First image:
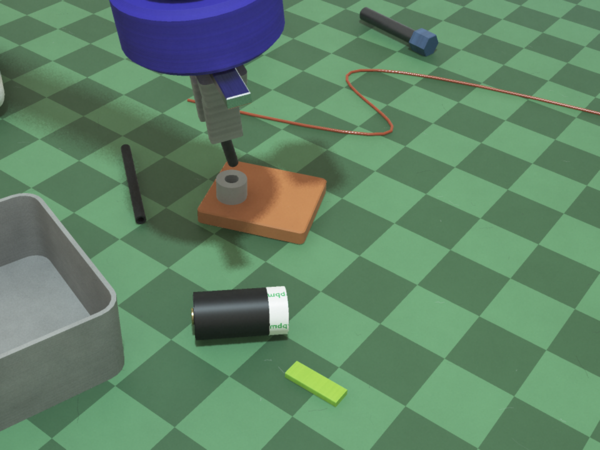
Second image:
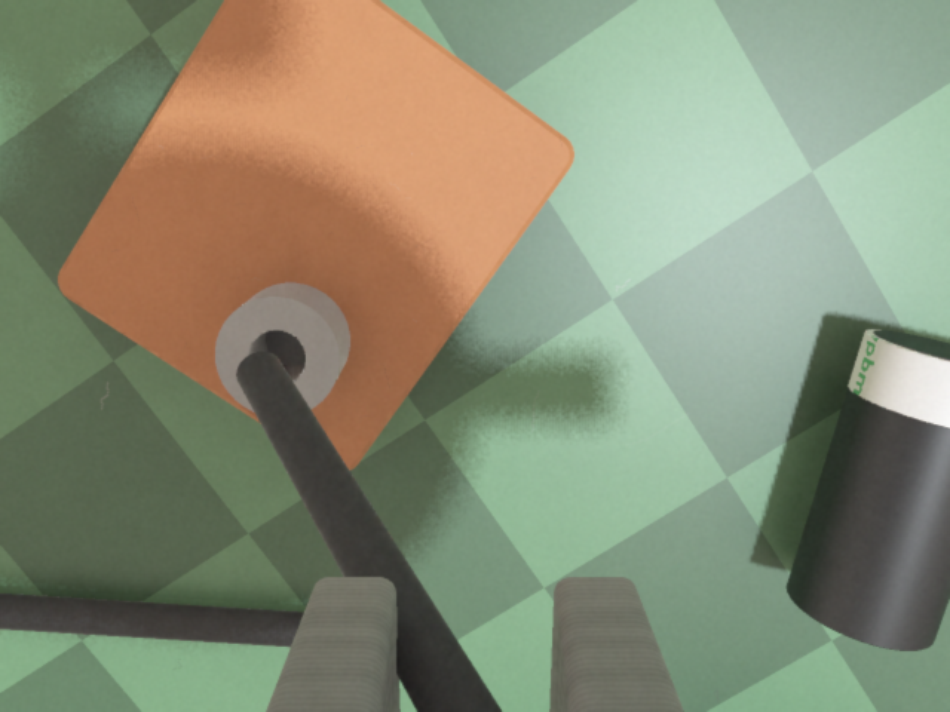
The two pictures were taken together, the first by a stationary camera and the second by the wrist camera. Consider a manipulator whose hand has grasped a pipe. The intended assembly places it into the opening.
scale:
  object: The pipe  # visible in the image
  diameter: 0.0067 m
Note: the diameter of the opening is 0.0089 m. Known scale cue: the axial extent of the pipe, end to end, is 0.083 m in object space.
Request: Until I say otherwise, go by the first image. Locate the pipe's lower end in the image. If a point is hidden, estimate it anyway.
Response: (233, 162)

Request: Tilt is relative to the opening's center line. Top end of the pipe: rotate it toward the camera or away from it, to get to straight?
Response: Away

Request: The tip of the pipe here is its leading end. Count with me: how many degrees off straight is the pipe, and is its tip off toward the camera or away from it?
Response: 31 degrees, away from the camera.

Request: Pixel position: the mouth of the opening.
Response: (231, 178)

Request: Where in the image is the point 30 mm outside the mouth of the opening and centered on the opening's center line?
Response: (231, 139)

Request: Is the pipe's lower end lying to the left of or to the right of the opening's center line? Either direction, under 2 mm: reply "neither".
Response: neither

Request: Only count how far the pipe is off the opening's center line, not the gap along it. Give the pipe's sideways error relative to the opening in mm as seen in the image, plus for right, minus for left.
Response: +1 mm

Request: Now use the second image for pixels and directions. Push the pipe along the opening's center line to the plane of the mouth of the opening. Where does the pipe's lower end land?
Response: (276, 351)

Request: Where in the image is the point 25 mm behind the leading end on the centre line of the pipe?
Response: (315, 466)

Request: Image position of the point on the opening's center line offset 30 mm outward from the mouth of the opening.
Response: (230, 414)

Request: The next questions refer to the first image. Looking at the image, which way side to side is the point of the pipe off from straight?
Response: Right

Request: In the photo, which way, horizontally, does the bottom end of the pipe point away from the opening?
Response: Right

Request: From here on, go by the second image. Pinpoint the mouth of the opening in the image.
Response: (277, 358)

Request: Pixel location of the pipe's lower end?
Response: (259, 371)

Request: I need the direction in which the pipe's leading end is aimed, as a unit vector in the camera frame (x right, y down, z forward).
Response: [-0.45, -0.46, 0.76]

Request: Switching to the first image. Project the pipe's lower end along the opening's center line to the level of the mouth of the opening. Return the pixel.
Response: (233, 178)

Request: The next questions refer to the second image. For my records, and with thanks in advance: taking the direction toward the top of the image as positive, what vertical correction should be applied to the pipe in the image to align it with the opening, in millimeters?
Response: -1 mm

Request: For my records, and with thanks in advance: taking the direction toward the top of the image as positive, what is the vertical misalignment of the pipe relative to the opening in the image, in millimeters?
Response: +1 mm

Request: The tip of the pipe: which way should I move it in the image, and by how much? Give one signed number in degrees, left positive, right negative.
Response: -27°

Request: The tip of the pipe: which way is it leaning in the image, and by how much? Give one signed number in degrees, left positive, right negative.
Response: 27°
